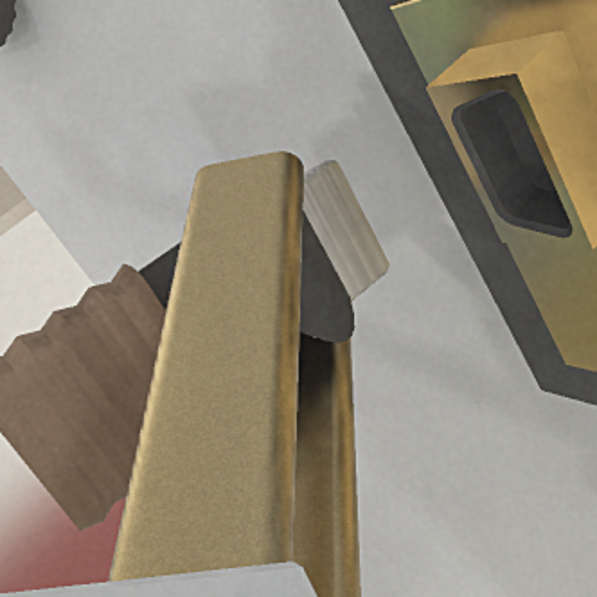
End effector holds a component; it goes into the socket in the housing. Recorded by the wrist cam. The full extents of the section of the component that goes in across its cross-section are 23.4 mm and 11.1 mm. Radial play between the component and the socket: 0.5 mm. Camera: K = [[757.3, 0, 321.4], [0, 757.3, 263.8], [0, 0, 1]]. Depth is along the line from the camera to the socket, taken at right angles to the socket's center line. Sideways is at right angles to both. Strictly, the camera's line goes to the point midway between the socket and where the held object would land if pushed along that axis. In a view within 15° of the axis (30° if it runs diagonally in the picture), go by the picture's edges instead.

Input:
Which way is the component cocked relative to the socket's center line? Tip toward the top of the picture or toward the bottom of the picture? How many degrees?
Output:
down, 5°
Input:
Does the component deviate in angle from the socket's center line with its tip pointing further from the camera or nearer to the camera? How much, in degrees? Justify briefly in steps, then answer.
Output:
If it were straight, the component would be seen about 63° from end-on
It's seen about 64° from end-on
Its tail end leans 64 - 63 = 1° further from the camera, so its tip points nearer to the camera
Answer: nearer, 1°
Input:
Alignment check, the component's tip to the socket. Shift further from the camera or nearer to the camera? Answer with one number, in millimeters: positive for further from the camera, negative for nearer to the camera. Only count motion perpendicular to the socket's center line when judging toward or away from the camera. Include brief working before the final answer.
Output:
Tip at [348, 214], socket at [508, 167]
Gap along the axis ≈ 11.1 mm
Pushed straight in, it lands at [387, 178]
Its miss has a component of 92.9 px further from the camera
Scale that way ≈ 3.41 px/mm
Offset = 92.9 / 3.41 = 27.2 mm
Answer: -27.2
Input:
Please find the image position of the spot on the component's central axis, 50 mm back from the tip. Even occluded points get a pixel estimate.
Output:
[115, 389]
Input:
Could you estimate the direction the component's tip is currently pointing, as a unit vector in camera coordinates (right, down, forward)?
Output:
[0.73, -0.56, 0.38]
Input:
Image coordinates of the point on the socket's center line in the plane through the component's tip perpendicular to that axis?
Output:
[465, 212]
